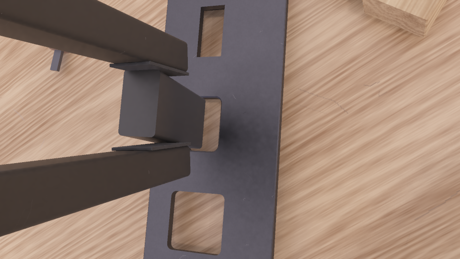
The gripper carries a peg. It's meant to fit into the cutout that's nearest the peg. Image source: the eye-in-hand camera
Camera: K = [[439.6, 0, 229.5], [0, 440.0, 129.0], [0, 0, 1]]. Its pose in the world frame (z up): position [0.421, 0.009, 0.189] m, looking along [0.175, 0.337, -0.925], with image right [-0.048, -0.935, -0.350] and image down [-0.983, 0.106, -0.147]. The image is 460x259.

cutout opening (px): x=203, y=123
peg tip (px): x=189, y=122
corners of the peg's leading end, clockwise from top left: x=177, y=97, x=205, y=98, x=201, y=148, x=173, y=147
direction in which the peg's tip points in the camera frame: [0.23, 0.11, 0.97]
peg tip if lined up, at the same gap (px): x=191, y=119
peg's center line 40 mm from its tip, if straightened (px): x=134, y=102
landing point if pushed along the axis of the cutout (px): x=202, y=127
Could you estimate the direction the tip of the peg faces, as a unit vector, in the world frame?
[0.05, 0.12, -0.99]
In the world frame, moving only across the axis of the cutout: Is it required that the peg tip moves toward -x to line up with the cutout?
no
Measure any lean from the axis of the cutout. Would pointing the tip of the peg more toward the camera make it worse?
No
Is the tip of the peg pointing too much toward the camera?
No
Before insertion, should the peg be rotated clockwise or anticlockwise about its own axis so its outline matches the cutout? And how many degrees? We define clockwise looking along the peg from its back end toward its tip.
0°
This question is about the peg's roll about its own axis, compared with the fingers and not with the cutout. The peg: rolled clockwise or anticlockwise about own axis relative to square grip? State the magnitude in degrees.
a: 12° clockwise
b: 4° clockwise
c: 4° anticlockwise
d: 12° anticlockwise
b
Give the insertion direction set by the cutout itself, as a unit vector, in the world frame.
[0.00, 0.00, -1.00]
